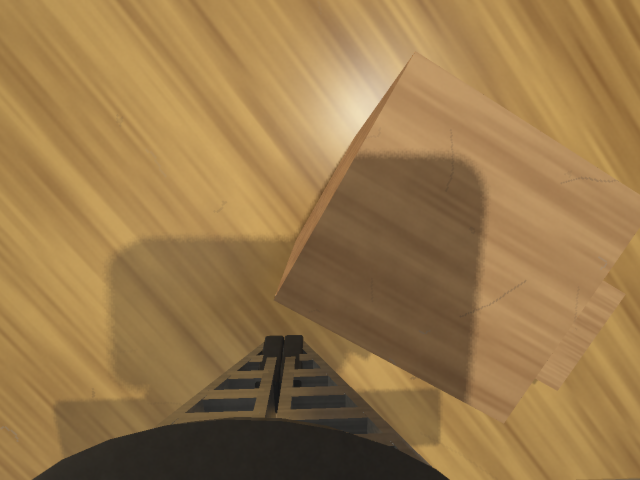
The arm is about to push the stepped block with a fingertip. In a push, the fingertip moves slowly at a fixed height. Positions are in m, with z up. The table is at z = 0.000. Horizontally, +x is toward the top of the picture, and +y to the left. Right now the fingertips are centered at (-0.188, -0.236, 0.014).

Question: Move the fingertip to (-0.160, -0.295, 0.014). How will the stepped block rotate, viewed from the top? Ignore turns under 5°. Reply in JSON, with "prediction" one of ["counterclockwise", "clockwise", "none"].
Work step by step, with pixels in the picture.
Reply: The push goes from (285, 348) to (472, 264).
In the picture, it goes mostly right.
The center of mass is at (427, 245). Projected to the push's height, it's at (412, 239).
The push's line passes below the center of mass.
Pushing right, below the center of mass, turns it counterclockwise.
Answer: {"prediction": "counterclockwise"}
